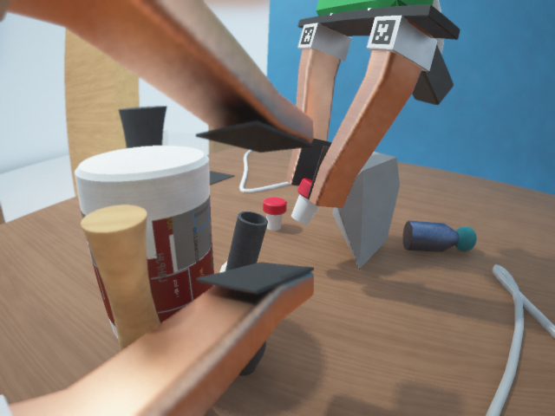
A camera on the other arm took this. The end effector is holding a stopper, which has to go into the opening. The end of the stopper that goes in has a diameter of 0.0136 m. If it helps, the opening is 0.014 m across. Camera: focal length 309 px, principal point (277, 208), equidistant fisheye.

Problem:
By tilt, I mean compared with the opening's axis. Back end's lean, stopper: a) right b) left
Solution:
a
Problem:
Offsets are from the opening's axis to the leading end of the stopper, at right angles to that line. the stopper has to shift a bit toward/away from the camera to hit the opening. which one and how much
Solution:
toward, 13.4 mm
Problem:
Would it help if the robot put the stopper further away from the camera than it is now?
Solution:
No
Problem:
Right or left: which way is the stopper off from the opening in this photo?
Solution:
It's off to the right.
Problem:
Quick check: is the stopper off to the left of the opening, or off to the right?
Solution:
It's off to the right.
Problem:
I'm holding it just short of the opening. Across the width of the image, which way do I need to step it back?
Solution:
To the left.
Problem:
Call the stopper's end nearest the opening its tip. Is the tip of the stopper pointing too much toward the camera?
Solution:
Yes
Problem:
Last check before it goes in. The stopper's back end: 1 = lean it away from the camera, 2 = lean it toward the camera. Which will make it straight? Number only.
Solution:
2
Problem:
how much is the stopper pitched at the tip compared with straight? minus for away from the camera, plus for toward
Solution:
+7°
